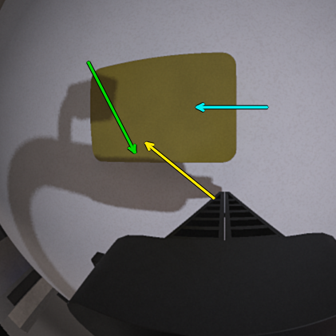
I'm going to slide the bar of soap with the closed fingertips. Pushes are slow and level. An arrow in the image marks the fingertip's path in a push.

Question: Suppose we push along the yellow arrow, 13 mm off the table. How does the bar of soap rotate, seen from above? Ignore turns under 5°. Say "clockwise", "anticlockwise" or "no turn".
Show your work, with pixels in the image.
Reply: The push goes from [213, 198] to [146, 143].
In the image, it goes mostly left.
The center of mass is at [160, 110].
The push's line passes below the center of mass.
Pushing left, below the center of mass, turns it clockwise.
Answer: clockwise
